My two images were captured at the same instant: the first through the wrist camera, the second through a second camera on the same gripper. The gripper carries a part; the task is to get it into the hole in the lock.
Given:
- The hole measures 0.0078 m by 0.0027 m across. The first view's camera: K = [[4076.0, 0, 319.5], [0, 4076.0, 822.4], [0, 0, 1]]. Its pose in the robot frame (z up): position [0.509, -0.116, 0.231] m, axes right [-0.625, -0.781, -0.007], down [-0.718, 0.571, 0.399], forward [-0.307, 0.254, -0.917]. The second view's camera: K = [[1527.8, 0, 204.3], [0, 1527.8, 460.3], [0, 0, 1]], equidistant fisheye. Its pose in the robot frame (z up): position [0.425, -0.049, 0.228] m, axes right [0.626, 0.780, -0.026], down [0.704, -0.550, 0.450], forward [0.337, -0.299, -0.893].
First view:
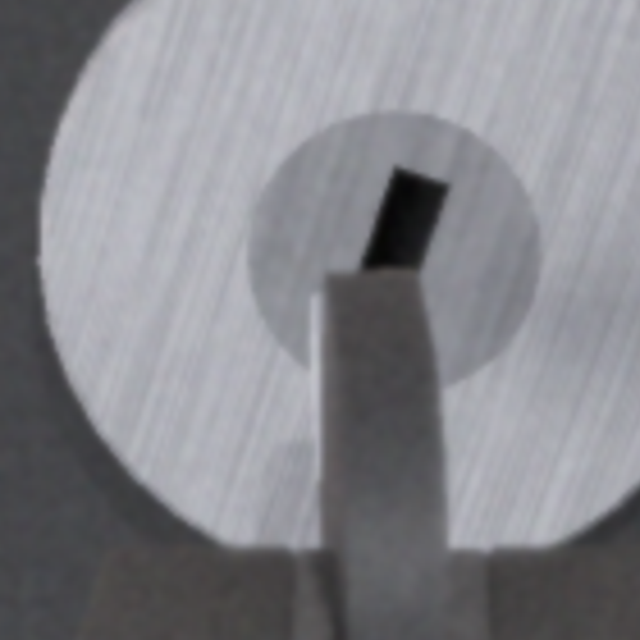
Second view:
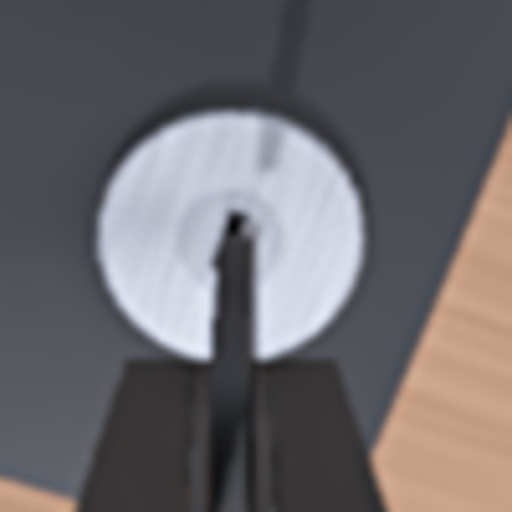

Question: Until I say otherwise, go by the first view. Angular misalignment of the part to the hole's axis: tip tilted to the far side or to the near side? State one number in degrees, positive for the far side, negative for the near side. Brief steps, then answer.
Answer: If it were straight, the part would be seen about 17° from end-on
It's seen about 15° from end-on
Its rear end leans 17 - 15 = 2° to the near side, so its tip points to the far side
Answer: +2
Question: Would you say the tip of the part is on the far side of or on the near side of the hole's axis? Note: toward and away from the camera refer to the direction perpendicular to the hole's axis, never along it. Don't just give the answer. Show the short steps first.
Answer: The first view: tip at (334, 356), hole at (394, 255)
The second view: tip at (252, 234), hole at (230, 241)
Let g be the gap along the axis, d the offset away from the first view's camera, and s the offset to the right in the first view
s ≈ -2.7 mm
In the first view it looks 4.2 mm out along the axis: 0.27 g + 0.96 d + 0.03 s = 4.2
In the second view it looks -0.9 mm out along the axis: 0.32 g - 0.95 d + 0.04 s = -0.9
Solving: g = 5.9 mm, d = 2.8 mm
Answer: Far side
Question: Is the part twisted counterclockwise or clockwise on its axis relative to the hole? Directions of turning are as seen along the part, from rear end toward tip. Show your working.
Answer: Across its tip, its midline runs from (310, 356) to (357, 355)
Matched to the hole, that would run from (311, 349) to (356, 363)
So it's rolled about 19° counterclockwise
Answer: Counterclockwise
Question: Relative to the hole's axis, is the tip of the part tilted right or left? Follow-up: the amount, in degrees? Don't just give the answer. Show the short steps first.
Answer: Tip at (334, 356)
30 mm back along its center line: (361, 573)
If it were straight, that would be at (331, 594)
The difference has a component of 30.5 px right
At about 27.12 px/mm, that's 30.5 / 27.12 = 1.1 mm
Its rear end leans asin(1.1 / 30) = 2° that way, so its tip points left
Answer: Left, 2 degrees
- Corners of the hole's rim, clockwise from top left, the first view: (393, 165), (451, 184), (394, 345), (337, 326)
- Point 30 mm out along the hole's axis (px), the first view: (402, 470)
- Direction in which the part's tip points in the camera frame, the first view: [-0.03, -0.37, 0.93]
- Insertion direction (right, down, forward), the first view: [0.01, -0.40, 0.92]
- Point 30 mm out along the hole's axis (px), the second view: (227, 334)
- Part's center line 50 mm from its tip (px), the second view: (233, 431)
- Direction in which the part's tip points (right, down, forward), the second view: [0.06, -0.47, 0.88]
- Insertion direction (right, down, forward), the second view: [0.03, -0.45, 0.89]
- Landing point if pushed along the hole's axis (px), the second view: (252, 218)
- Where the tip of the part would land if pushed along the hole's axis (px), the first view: (334, 317)
